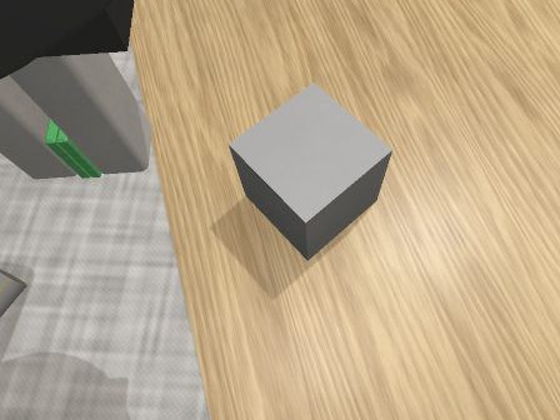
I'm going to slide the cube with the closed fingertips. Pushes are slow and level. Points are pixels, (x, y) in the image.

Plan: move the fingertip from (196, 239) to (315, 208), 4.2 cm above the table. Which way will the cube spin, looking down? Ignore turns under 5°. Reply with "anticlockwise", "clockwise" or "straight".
anticlockwise
